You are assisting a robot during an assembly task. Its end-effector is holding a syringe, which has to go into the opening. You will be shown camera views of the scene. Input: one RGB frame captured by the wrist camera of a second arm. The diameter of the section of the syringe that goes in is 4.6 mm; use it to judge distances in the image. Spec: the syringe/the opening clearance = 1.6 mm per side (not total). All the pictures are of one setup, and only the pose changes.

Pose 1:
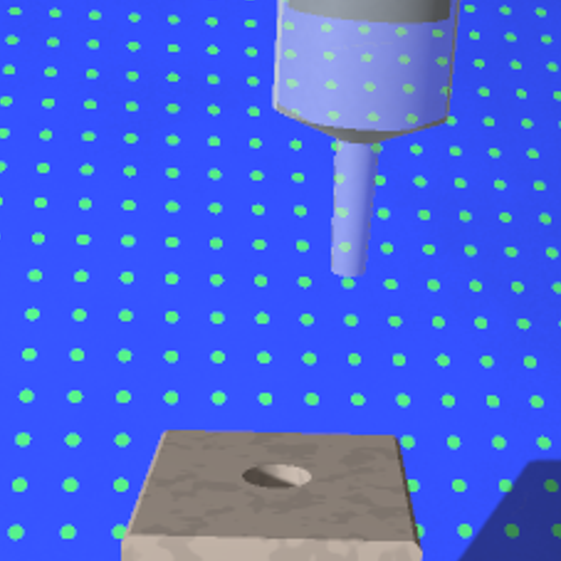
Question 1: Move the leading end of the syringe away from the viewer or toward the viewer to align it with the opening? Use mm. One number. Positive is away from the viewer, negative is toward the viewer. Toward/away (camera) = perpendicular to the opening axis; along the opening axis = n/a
3.1
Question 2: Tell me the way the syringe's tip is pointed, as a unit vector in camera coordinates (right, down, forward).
[-0.07, 0.94, 0.32]
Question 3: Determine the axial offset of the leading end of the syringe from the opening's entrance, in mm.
24.5

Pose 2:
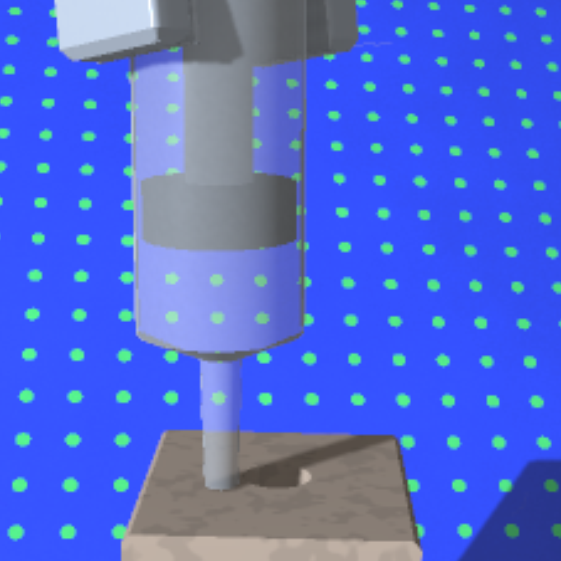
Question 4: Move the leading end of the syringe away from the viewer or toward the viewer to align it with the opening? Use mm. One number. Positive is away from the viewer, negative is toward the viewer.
3.3
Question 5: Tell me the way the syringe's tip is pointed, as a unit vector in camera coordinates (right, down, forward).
[-0.01, 0.98, 0.20]
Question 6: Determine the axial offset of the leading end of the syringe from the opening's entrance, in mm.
0.2
